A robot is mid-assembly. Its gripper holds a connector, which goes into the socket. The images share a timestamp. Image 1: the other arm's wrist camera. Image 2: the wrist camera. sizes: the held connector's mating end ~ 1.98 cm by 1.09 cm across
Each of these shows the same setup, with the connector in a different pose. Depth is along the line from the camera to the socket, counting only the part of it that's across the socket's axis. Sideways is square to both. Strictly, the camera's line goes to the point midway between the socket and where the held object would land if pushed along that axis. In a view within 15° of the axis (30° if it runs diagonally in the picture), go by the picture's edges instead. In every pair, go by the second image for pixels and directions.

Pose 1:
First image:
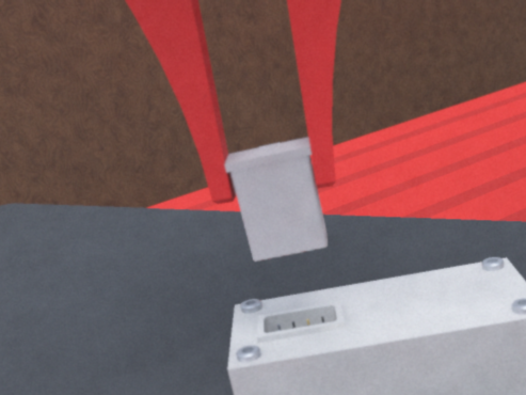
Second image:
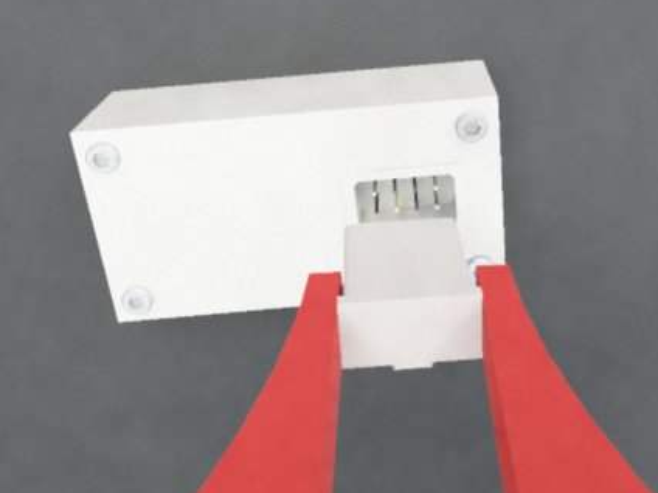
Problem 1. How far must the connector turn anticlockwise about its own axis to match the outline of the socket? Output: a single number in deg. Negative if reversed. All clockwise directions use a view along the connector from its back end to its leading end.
3
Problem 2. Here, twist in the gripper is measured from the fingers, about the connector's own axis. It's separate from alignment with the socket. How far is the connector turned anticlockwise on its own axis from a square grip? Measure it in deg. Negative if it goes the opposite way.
0
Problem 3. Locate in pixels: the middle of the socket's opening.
[406, 203]
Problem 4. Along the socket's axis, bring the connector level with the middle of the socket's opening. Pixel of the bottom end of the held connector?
[399, 196]
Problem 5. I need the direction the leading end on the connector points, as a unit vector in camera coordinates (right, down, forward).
[-0.08, -0.36, 0.93]

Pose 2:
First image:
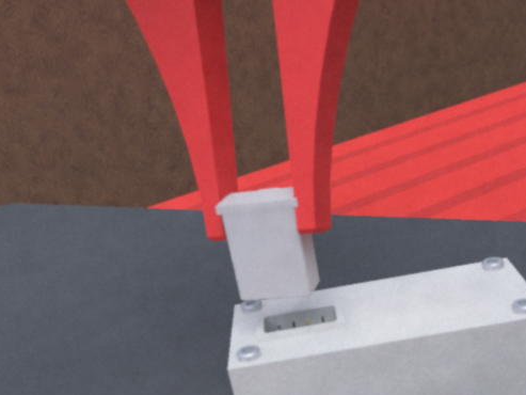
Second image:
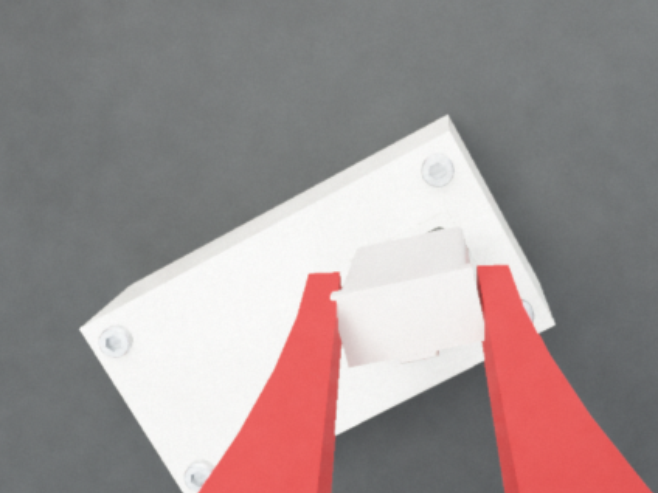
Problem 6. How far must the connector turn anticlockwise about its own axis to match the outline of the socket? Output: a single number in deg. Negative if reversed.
16
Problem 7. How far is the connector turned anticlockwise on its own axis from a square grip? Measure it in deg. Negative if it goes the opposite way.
11
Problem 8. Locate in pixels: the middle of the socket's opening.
[410, 273]
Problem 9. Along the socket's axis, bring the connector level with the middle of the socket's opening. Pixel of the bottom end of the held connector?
[416, 248]
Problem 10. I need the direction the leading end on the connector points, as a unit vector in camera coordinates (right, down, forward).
[0.02, -0.15, 0.99]

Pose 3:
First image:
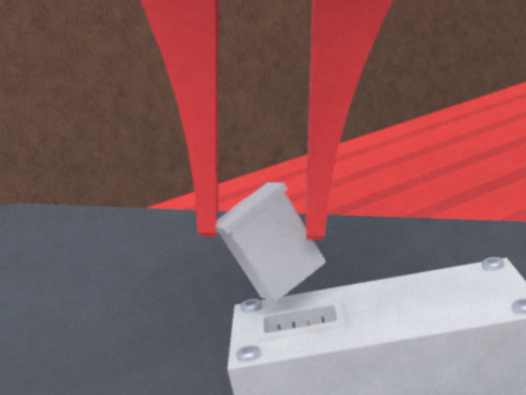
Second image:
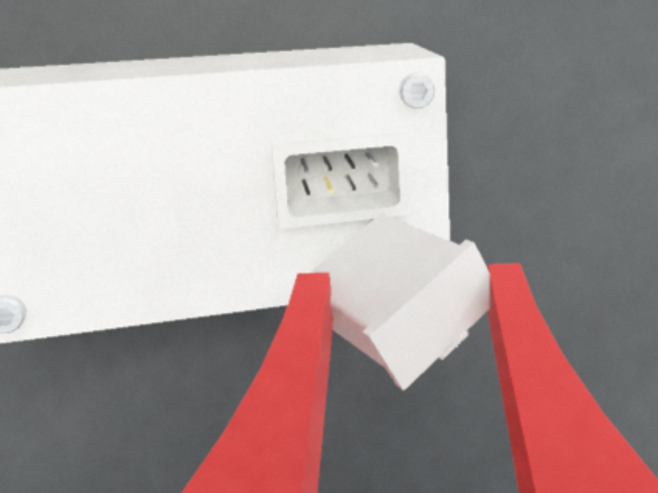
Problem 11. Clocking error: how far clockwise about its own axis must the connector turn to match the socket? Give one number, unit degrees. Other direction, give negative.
27
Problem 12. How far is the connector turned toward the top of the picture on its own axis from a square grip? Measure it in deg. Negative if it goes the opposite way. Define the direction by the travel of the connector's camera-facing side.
-28
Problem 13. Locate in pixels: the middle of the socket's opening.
[343, 181]
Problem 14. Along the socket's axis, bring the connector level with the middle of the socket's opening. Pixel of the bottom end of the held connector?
[349, 255]
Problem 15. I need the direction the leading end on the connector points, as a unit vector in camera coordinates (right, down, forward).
[-0.55, -0.14, 0.82]

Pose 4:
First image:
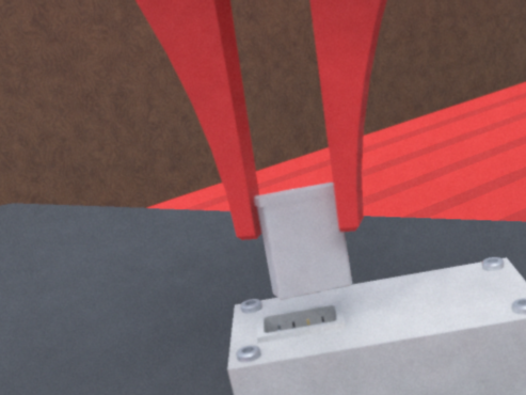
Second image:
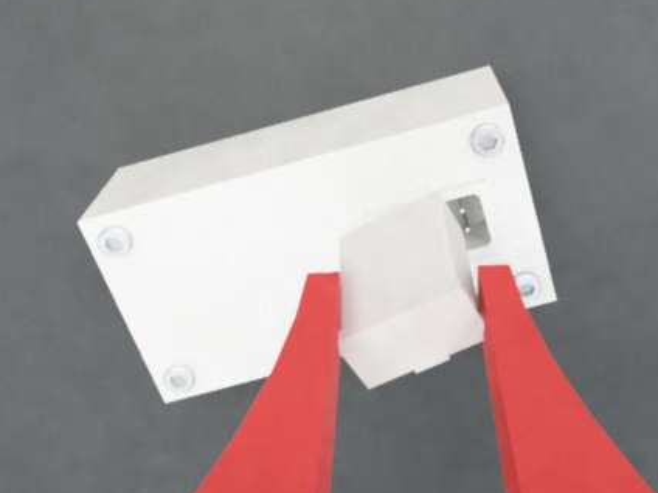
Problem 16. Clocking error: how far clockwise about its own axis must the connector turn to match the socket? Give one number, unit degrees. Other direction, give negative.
12
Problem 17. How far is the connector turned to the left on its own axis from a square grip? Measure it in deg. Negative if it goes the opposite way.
25
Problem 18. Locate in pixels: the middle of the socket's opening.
[434, 232]
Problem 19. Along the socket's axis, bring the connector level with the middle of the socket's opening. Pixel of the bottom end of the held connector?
[399, 208]
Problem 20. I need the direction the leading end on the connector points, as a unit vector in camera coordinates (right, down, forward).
[-0.09, -0.51, 0.86]
